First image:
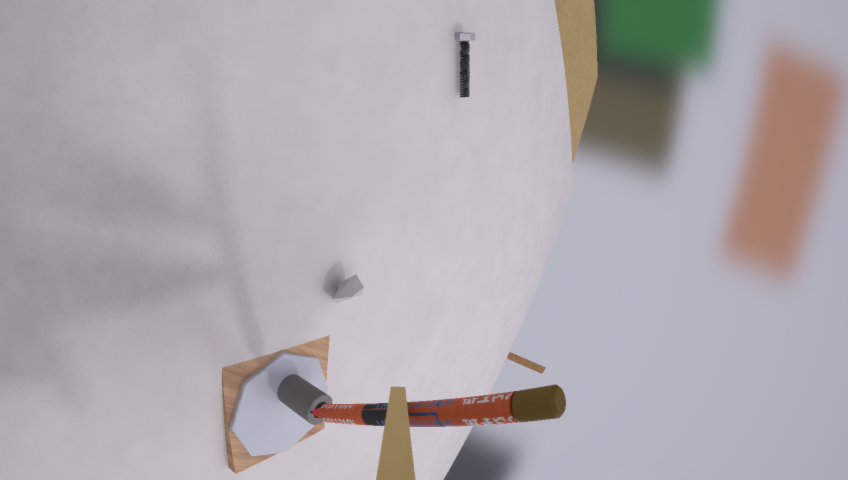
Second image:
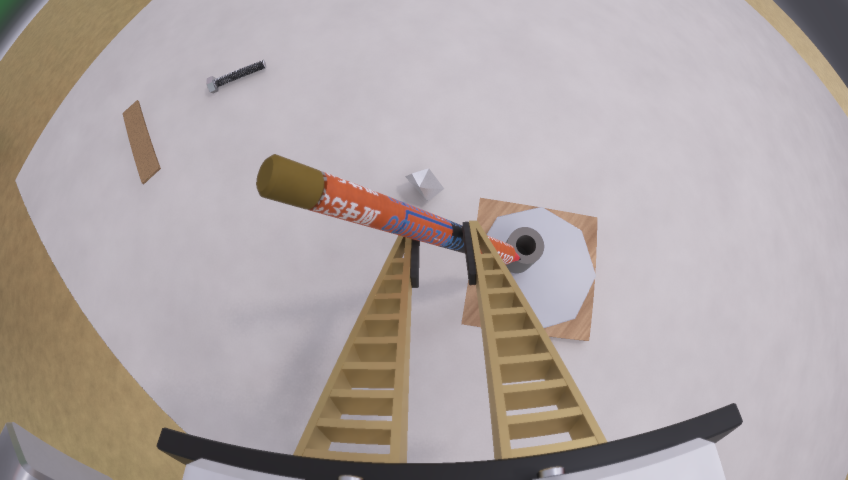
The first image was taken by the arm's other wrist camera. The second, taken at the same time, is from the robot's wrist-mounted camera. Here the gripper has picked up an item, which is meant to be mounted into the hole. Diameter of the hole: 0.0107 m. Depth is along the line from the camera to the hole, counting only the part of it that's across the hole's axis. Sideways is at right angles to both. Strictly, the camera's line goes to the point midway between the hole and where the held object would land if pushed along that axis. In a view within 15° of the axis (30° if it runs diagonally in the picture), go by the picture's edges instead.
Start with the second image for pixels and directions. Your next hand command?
Swing the item's rear end 34° right and 3° up in the image, pivoting on its leading end. Move the item 4 mm right and 7 mm up in the image. Then push it straight in.
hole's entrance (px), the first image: (320, 410)
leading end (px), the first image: (310, 412)
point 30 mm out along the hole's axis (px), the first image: (362, 436)
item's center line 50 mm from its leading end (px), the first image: (366, 414)
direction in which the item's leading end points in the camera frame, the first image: [-0.72, 0.35, 0.60]
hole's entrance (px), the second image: (526, 245)
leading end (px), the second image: (520, 259)
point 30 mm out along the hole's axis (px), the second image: (540, 227)
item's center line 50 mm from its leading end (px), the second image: (471, 242)
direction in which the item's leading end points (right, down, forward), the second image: [0.61, 0.17, 0.78]
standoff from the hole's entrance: 0 mm
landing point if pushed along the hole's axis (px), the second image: (520, 259)
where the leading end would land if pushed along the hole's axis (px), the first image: (310, 411)
